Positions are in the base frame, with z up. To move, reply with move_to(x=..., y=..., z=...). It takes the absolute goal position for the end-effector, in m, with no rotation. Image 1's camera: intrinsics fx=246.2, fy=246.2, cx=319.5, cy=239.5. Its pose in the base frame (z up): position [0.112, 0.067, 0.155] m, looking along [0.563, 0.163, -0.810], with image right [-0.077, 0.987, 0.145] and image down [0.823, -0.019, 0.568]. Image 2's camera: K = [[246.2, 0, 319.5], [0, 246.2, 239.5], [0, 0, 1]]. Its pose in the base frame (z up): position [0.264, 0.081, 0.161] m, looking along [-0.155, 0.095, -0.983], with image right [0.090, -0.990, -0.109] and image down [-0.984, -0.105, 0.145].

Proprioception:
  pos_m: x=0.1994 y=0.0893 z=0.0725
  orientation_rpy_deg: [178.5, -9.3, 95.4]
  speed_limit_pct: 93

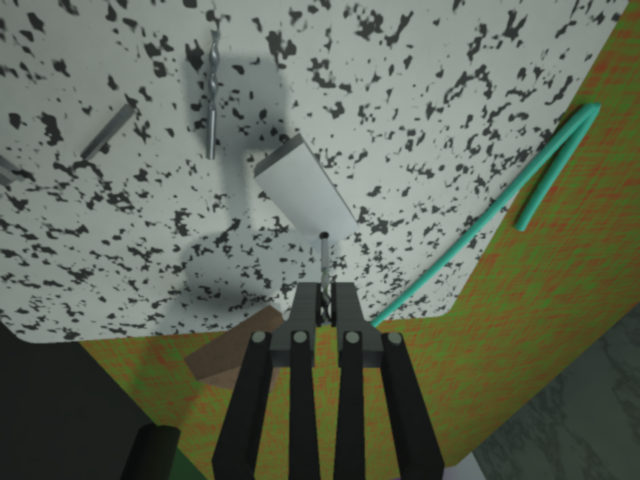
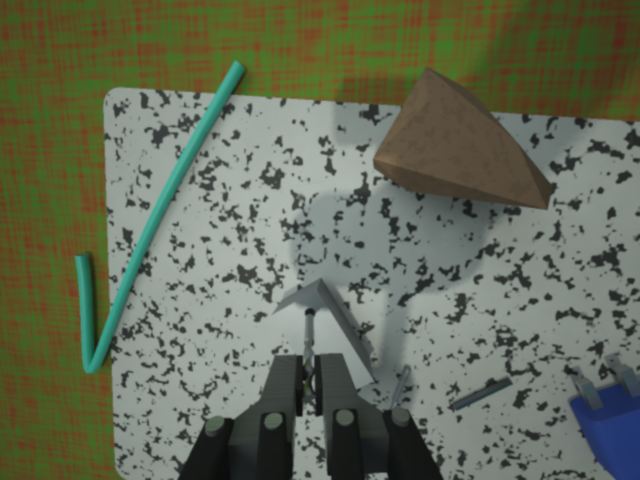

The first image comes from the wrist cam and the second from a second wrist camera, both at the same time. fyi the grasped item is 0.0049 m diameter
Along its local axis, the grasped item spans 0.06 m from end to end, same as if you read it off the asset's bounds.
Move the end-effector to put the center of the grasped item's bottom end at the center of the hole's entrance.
move_to(x=0.1993, y=0.0899, z=0.0666)
